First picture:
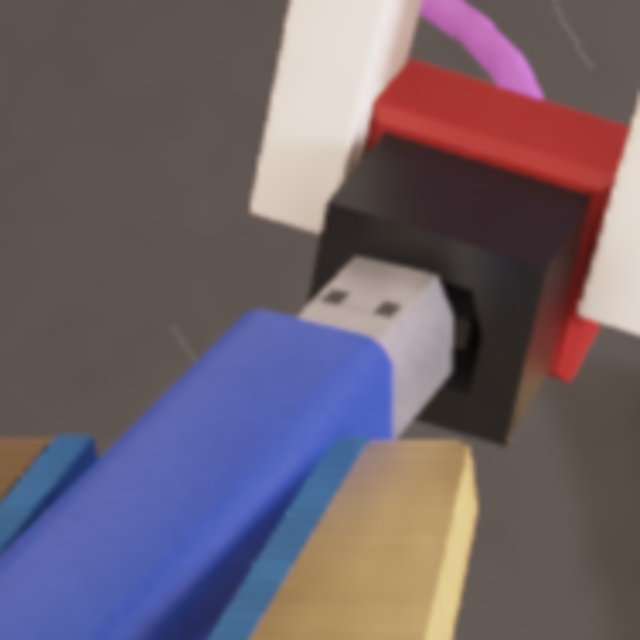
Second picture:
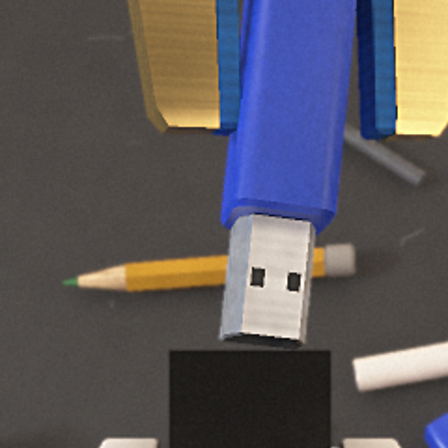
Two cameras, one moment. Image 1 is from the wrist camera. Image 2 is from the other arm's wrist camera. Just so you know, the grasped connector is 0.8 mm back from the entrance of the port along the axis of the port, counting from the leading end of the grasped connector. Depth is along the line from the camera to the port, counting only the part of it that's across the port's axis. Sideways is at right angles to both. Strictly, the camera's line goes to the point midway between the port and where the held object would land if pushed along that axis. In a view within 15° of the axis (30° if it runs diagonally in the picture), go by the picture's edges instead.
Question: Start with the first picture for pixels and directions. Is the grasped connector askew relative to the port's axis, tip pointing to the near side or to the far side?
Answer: near side
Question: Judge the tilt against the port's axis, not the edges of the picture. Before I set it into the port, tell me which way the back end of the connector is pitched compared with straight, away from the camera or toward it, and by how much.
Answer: Away from the camera by 7°
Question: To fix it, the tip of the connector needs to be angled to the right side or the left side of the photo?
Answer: It needs to be angled to the left side.
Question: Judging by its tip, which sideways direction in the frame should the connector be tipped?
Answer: Left
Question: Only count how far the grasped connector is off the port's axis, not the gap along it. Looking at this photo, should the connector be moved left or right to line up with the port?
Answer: It should be moved right.
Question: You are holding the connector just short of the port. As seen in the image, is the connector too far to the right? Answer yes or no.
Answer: No
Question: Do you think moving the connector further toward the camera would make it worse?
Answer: Yes
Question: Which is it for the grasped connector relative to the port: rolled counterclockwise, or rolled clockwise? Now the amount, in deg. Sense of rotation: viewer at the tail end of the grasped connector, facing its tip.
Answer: counterclockwise, 8°
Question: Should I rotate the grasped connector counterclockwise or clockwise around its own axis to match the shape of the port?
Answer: clockwise
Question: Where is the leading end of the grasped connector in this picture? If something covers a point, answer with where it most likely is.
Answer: (397, 310)
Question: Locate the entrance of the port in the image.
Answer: (418, 327)
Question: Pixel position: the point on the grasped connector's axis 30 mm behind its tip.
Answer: (181, 552)
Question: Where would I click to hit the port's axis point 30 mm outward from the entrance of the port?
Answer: (267, 548)
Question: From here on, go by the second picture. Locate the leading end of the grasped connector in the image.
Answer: (263, 342)
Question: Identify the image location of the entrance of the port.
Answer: (249, 351)
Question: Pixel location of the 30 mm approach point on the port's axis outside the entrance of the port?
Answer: (248, 52)
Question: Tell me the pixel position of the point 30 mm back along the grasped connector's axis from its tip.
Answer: (293, 51)
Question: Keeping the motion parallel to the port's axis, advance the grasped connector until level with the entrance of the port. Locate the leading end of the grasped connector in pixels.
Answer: (263, 350)
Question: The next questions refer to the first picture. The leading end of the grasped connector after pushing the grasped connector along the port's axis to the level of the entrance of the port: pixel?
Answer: (400, 305)
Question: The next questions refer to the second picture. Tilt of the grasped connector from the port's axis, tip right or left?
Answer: left
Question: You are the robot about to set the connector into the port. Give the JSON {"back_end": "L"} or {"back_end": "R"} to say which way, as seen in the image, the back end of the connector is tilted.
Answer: {"back_end": "R"}
